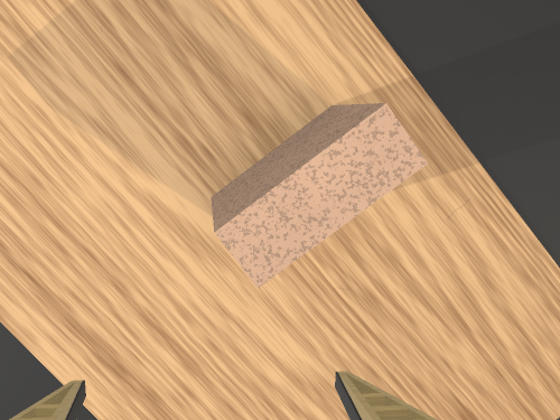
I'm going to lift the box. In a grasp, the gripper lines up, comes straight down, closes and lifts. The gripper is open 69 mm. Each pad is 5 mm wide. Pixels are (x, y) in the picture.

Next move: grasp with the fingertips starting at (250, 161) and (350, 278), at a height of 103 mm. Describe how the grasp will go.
The fingers miss it, and close on air.
